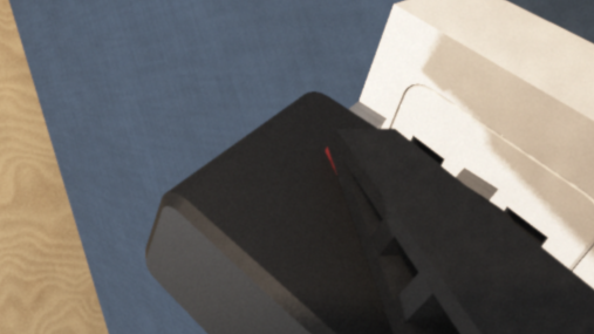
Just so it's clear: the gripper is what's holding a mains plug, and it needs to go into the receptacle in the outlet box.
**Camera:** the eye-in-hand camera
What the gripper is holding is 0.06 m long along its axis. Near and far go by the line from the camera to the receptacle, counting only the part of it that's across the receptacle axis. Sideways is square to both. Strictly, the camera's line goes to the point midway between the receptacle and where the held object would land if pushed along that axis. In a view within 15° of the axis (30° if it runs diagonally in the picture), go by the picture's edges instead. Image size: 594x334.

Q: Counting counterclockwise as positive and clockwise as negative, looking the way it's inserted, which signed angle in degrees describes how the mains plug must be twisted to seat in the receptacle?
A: 6°

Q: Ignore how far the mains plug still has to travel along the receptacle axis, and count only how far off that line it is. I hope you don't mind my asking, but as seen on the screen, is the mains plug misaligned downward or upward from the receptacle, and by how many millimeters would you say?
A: Upward, 11 mm

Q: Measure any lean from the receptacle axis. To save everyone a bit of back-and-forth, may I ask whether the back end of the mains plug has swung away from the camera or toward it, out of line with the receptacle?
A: Toward

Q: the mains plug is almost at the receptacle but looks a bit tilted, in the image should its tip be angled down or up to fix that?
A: its tip should be angled down.

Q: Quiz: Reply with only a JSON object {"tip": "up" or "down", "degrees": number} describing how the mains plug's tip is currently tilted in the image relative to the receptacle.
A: {"tip": "up", "degrees": 13}

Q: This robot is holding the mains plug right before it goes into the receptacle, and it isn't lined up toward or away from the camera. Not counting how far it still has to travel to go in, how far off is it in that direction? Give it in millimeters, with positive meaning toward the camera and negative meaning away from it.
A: +7 mm

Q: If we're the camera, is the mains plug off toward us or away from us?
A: toward us
